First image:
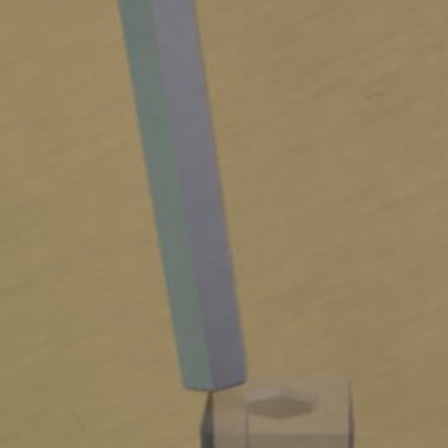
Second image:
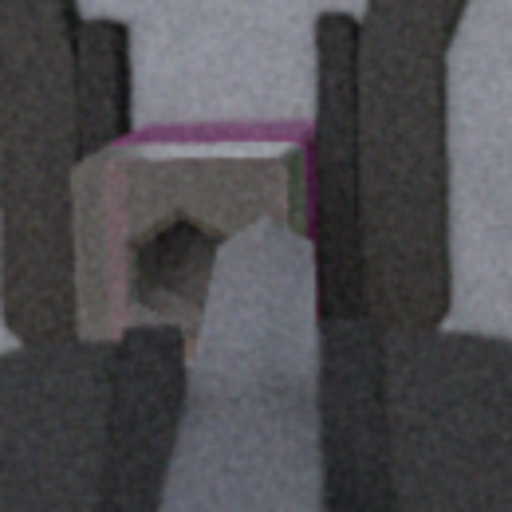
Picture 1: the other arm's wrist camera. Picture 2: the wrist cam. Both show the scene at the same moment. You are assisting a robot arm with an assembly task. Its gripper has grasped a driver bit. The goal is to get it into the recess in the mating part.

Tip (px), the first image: [216, 381]
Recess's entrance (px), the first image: [278, 403]
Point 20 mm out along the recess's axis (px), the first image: [276, 163]
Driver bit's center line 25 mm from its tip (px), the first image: [168, 69]
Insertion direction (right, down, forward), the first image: [0.00, 0.92, 0.40]
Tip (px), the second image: [266, 269]
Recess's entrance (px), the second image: [182, 275]
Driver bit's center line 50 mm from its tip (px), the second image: [250, 466]
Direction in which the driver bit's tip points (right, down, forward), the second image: [0.02, -0.10, 0.99]
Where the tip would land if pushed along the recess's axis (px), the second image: [271, 264]
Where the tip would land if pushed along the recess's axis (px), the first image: [217, 405]

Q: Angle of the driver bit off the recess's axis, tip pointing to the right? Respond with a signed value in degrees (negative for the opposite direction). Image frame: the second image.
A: -7

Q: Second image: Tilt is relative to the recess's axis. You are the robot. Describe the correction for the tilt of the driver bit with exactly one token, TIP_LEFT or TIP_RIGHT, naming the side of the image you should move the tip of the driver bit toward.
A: TIP_RIGHT

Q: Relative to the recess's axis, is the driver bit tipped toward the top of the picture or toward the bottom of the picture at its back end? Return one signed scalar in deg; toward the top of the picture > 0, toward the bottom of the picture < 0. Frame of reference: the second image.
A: 0

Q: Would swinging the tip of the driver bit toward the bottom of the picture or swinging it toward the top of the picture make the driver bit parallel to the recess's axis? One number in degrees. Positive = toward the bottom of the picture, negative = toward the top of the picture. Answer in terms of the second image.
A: 0

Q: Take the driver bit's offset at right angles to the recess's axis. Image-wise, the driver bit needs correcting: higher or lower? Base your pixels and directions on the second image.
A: Lower

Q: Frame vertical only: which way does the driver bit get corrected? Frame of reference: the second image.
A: Toward the bottom

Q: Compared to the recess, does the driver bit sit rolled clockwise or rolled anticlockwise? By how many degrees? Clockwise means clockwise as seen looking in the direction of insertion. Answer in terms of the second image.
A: 0°

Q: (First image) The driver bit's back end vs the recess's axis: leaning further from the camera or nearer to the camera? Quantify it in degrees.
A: 0°
